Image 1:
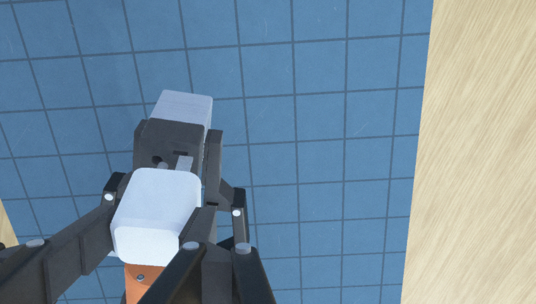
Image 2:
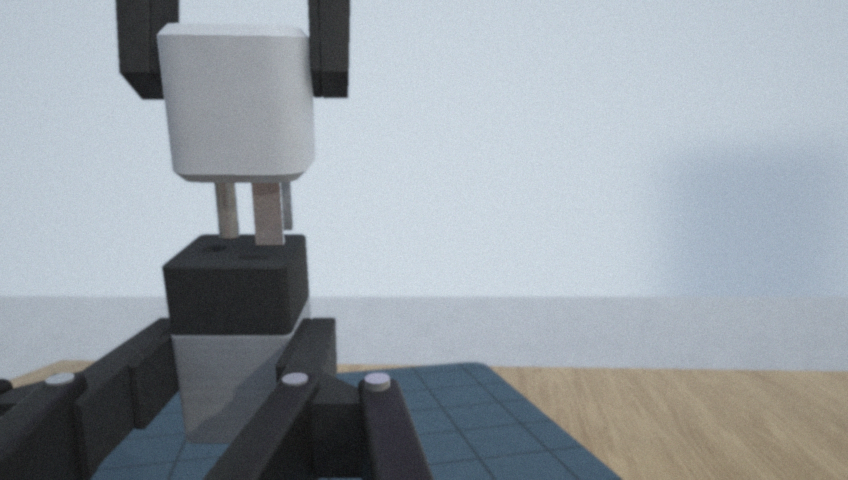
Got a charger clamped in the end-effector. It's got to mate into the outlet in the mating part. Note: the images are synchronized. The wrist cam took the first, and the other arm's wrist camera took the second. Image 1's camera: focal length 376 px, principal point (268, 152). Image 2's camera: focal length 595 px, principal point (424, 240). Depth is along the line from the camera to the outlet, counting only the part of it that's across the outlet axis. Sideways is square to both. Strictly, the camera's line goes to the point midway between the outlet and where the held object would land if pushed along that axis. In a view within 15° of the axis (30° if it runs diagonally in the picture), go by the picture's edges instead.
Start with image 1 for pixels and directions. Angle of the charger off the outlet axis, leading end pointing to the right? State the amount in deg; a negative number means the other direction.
-0.6
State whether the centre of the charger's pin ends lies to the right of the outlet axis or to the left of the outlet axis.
Right
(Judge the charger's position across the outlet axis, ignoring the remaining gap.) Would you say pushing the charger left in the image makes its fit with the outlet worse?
No
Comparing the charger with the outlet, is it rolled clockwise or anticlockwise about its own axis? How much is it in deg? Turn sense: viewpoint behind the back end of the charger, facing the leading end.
Anticlockwise, 2.5°
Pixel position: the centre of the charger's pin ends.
(175, 166)
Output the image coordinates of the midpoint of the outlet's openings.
(169, 162)
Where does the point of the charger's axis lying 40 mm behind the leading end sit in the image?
(155, 230)
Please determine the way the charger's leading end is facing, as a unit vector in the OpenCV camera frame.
[0.01, -0.61, 0.79]
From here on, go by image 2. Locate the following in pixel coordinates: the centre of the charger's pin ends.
(254, 237)
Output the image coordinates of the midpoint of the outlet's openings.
(239, 248)
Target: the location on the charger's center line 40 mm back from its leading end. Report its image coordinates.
(241, 65)
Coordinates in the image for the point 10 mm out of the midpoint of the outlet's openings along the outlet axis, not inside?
(235, 208)
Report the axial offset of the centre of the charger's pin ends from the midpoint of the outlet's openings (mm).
2.8 mm
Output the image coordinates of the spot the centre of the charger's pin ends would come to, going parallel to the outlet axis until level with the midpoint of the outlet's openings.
(255, 248)
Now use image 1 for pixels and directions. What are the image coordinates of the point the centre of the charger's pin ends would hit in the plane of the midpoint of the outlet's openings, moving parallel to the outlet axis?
(177, 162)
